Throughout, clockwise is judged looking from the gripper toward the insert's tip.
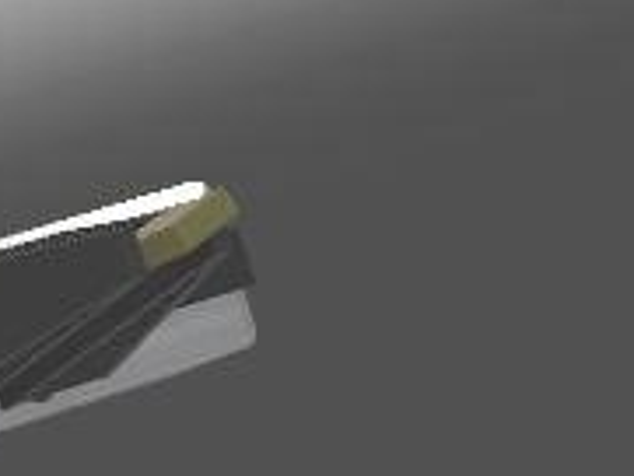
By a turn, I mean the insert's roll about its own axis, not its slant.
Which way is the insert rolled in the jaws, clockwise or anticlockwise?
Clockwise
